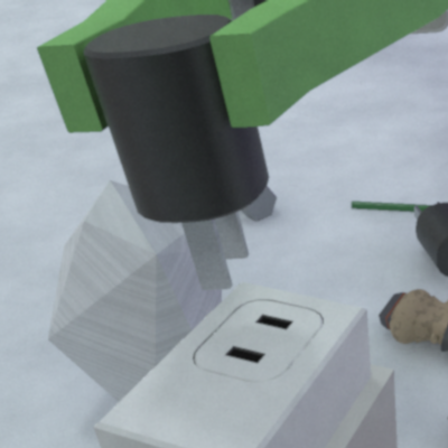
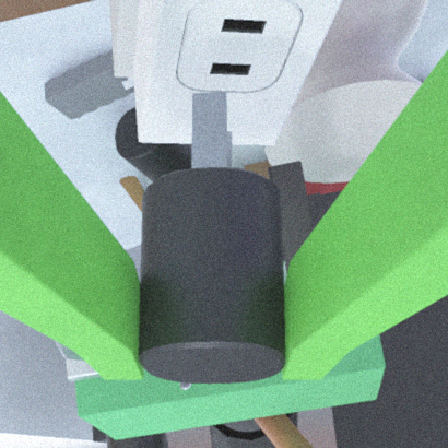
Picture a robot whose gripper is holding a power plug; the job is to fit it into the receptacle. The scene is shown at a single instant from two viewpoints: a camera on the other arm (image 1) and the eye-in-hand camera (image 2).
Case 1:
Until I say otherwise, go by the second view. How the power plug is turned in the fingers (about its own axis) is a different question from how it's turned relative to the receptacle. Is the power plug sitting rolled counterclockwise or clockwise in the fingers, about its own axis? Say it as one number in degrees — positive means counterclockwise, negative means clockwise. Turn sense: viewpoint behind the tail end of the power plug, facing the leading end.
5.3

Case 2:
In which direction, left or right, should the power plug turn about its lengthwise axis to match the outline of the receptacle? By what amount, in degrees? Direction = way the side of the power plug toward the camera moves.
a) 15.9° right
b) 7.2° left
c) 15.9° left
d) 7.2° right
a

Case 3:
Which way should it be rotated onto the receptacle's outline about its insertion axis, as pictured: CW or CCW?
CW

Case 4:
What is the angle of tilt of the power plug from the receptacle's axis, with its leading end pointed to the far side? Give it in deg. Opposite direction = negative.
1.3

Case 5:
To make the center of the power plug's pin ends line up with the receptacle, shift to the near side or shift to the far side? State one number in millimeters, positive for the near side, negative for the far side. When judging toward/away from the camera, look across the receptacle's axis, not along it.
-2.4

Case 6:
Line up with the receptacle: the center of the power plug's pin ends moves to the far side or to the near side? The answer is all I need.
Far side

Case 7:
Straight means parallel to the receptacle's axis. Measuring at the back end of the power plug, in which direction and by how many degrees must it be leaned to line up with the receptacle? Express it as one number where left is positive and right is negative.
-5.1°

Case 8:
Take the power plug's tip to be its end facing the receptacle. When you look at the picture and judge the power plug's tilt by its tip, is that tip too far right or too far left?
The tip is too far right.
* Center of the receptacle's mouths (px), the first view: (260,337)
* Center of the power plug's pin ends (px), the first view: (226,272)
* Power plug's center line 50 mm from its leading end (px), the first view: (160,37)
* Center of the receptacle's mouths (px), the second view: (236,48)
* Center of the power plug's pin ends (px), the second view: (213,114)
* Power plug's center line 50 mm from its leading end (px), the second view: (212,362)
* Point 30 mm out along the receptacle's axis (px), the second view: (251,184)
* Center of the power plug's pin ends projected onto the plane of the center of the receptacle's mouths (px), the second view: (206,44)
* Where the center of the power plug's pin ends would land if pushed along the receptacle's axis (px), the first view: (237,329)

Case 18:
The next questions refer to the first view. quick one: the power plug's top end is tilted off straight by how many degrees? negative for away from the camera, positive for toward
-3.1°

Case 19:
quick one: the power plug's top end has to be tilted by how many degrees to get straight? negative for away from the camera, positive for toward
+3.1°
